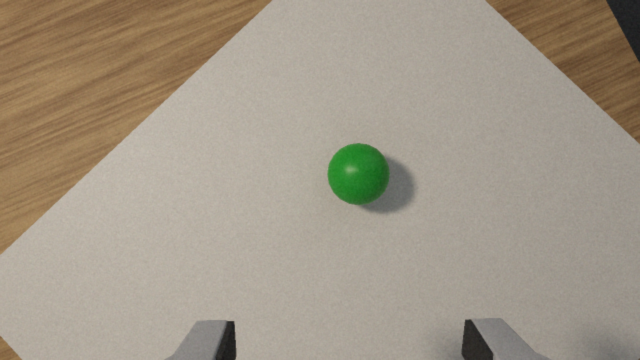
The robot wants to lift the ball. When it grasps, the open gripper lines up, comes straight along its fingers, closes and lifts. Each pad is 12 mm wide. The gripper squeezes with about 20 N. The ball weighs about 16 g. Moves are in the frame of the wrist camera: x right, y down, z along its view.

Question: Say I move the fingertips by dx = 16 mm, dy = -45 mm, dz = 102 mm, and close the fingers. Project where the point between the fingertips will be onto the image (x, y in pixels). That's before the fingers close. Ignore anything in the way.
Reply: (364, 180)

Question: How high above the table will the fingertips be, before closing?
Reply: 37 mm

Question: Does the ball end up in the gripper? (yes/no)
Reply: no
